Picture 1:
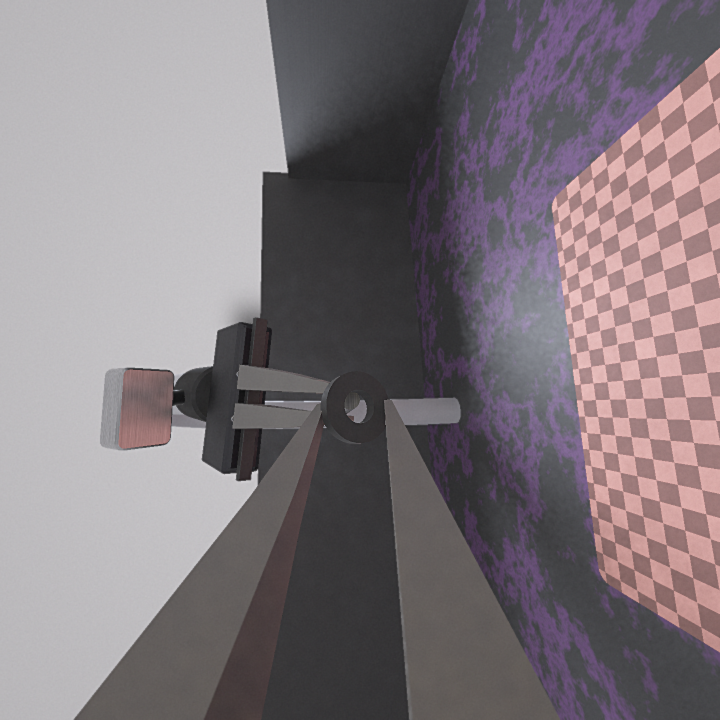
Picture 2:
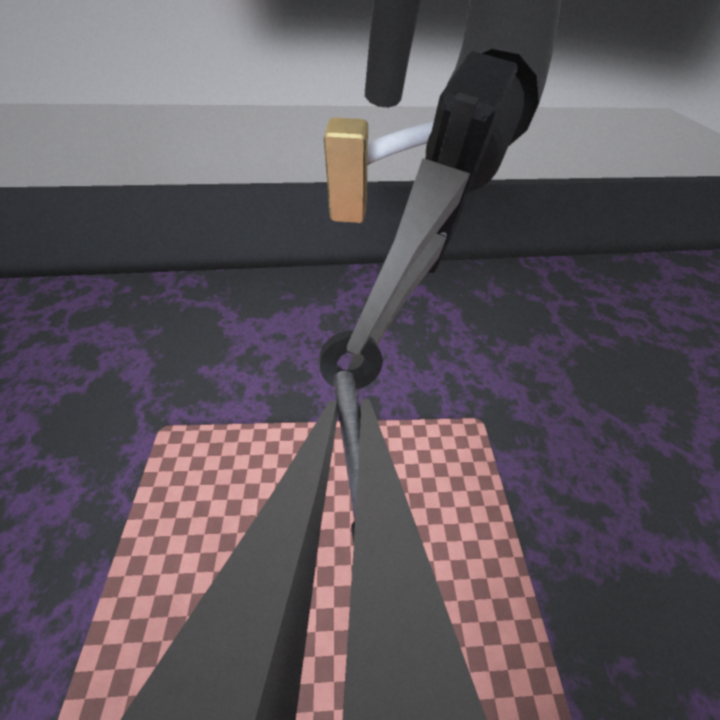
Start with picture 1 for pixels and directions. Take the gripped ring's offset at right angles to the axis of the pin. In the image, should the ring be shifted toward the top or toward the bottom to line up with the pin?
Toward the top
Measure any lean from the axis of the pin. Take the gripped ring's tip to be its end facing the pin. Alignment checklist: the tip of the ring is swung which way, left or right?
left
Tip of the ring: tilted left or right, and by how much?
Left by 17°
